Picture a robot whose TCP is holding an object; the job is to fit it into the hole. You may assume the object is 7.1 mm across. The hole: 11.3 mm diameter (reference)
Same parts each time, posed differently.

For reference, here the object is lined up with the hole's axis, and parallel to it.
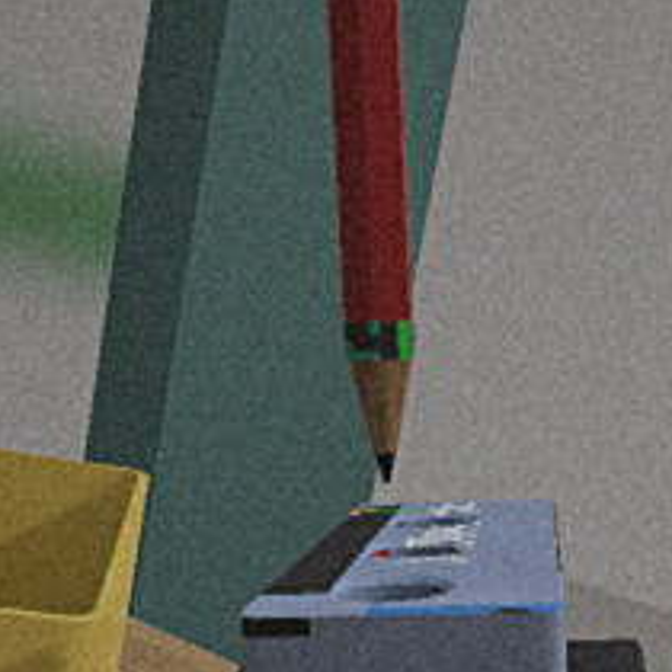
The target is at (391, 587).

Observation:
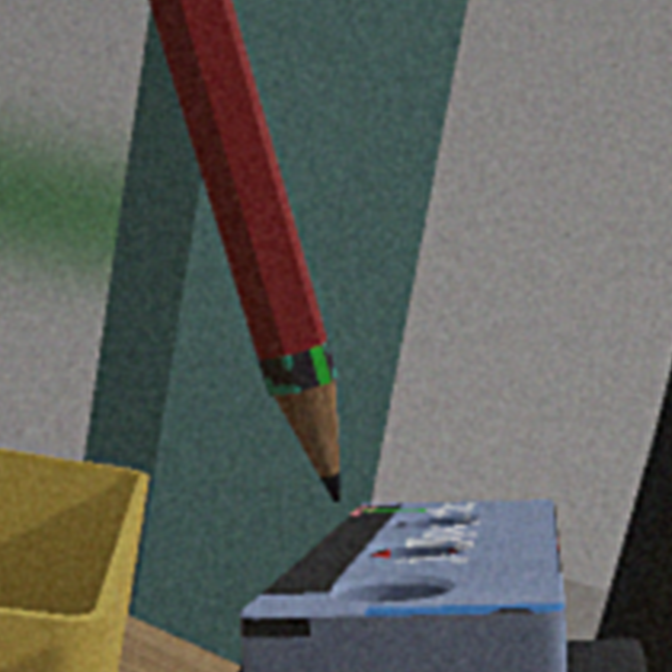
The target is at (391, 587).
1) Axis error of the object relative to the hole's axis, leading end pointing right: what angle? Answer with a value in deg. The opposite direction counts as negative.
12.5
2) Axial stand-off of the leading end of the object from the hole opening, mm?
8.6 mm

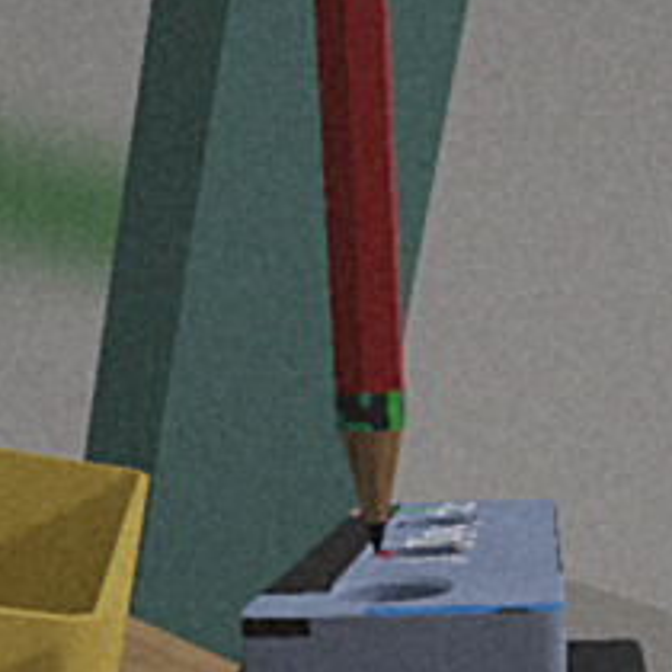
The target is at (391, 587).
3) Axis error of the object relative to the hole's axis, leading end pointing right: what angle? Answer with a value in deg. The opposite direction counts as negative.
0.0
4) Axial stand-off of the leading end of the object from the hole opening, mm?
4.0 mm

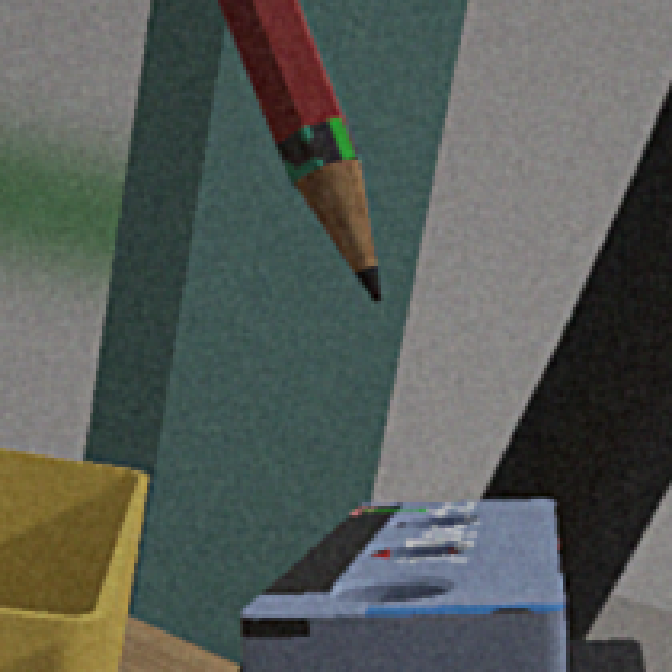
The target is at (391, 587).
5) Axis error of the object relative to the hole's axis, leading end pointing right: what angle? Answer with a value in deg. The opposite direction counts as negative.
19.5
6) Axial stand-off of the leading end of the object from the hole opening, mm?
27.6 mm

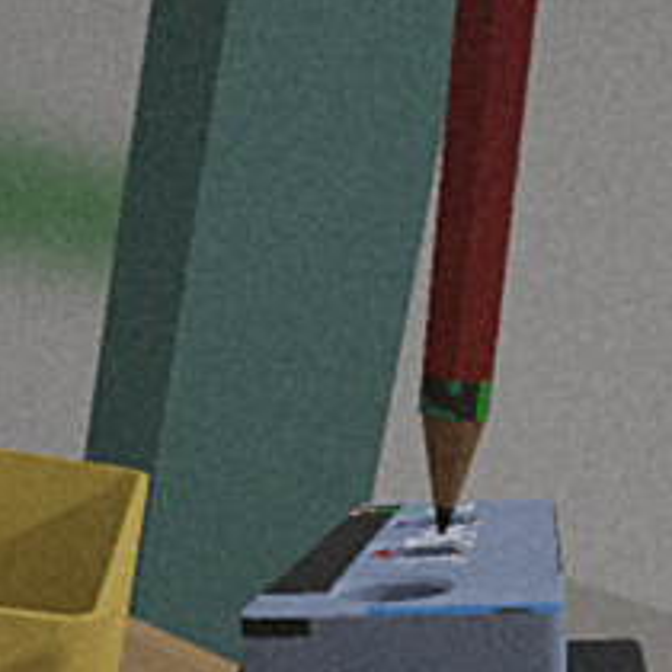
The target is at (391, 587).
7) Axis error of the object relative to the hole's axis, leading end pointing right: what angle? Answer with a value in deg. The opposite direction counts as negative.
-7.3
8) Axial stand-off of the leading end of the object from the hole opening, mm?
6.3 mm
